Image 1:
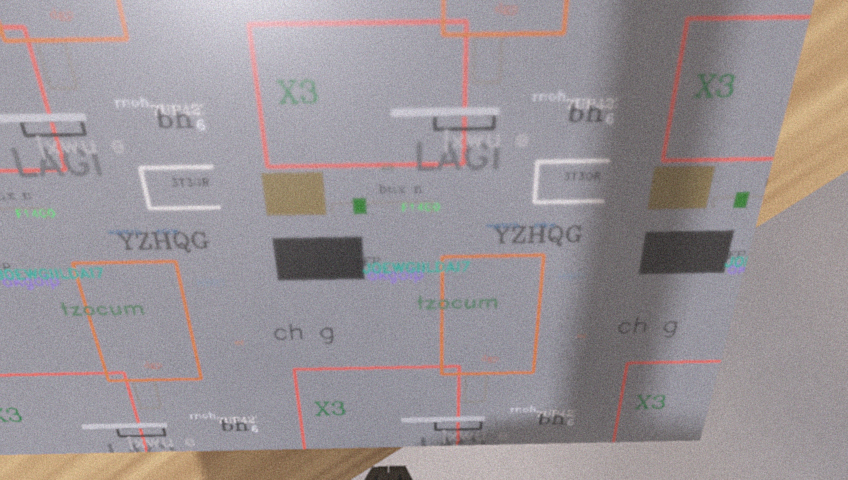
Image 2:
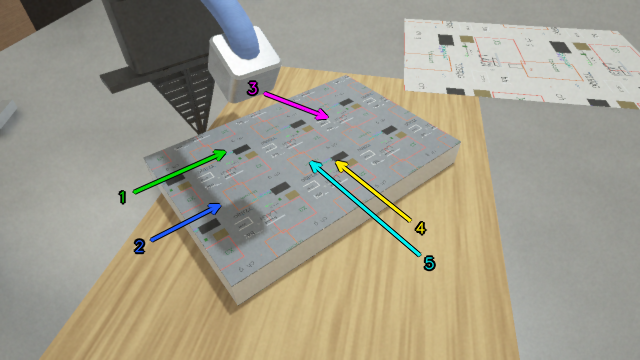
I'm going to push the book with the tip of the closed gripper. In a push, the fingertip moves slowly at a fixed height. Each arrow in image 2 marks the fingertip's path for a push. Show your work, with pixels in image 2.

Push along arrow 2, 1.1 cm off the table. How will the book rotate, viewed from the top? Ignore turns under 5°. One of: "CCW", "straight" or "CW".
Center of mass: [306, 160]
Path: [152, 239] to [218, 205]
The line of the push goes through the center of mass.
That leaves almost no lever to turn it.
Answer: straight
